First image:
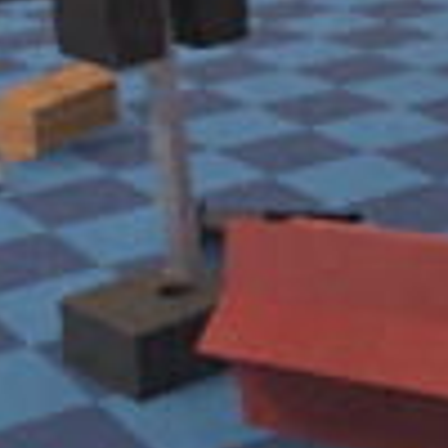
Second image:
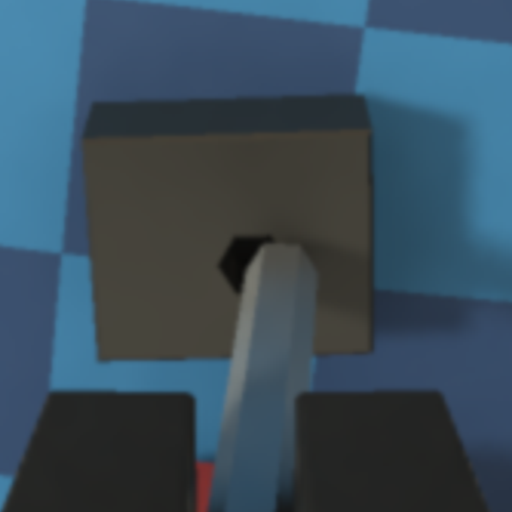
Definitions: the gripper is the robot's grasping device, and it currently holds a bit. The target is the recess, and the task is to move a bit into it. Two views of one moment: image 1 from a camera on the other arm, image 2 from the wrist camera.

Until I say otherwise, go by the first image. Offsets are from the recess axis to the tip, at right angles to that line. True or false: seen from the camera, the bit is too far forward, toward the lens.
False

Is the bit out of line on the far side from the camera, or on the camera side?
On the far side from the camera, 1.6 mm.

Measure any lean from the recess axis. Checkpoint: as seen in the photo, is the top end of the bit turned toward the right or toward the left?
left

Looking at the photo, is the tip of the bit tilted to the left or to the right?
To the right.

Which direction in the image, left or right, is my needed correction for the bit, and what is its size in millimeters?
Left, 2.1 mm

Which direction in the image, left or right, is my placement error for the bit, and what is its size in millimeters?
Right, 2.1 mm

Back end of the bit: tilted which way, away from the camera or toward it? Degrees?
Toward the camera, 3.3°

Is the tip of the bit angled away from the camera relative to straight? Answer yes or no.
yes
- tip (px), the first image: (186, 275)
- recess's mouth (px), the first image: (175, 290)
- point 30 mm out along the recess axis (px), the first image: (160, 111)
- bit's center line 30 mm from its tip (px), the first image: (164, 100)
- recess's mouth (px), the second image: (253, 264)
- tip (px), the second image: (282, 270)
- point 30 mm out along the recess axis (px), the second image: (255, 424)
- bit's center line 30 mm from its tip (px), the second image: (262, 441)
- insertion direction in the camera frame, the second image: [0.00, -0.21, 0.98]
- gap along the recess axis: 1.8 mm
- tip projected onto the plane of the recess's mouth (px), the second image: (281, 262)
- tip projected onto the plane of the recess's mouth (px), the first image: (187, 286)

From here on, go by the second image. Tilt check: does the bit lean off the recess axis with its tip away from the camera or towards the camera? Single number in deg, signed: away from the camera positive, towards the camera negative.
-1.2
